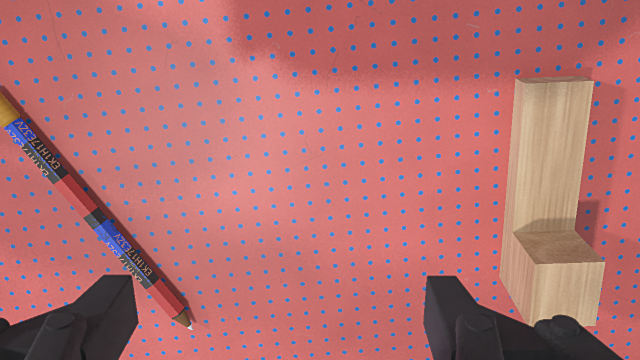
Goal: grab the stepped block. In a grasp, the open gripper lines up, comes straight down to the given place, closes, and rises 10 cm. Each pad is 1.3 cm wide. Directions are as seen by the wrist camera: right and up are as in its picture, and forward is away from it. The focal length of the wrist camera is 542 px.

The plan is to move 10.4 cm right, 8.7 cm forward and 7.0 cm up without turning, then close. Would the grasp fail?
Yes.
